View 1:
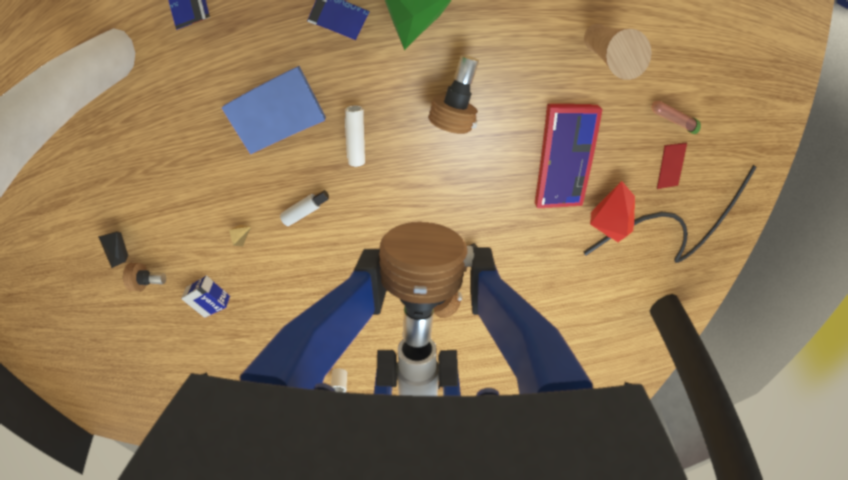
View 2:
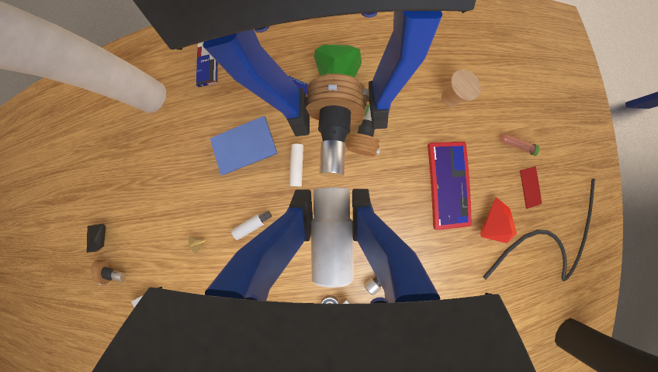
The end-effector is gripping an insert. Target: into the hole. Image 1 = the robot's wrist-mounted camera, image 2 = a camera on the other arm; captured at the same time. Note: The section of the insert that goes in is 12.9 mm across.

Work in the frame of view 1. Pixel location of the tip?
(416, 336)

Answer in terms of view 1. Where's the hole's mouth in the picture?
(417, 348)

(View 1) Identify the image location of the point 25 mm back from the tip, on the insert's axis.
(419, 295)

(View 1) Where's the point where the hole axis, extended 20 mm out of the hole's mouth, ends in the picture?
(416, 321)

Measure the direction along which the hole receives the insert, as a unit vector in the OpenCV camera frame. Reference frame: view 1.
[0.00, 0.79, 0.61]

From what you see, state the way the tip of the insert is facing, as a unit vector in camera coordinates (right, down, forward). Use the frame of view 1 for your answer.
[-0.06, 0.84, 0.54]

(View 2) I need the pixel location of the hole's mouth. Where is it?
(331, 188)

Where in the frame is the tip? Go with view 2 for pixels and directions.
(331, 175)

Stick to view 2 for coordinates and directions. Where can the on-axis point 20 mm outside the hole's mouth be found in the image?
(331, 149)

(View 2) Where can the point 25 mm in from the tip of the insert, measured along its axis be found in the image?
(334, 129)

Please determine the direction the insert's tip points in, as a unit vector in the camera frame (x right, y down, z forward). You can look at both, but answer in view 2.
[-0.06, 0.98, -0.17]

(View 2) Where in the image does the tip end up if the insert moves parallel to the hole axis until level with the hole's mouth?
(331, 188)

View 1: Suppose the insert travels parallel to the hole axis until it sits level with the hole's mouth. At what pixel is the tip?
(417, 345)

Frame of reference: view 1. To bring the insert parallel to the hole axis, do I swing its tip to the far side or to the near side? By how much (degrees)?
far side, 5 degrees

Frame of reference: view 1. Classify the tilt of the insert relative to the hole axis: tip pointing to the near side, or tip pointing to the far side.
near side

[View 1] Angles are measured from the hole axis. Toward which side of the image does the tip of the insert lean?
Left

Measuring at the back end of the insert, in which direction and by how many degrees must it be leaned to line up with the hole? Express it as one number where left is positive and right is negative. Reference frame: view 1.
+4°
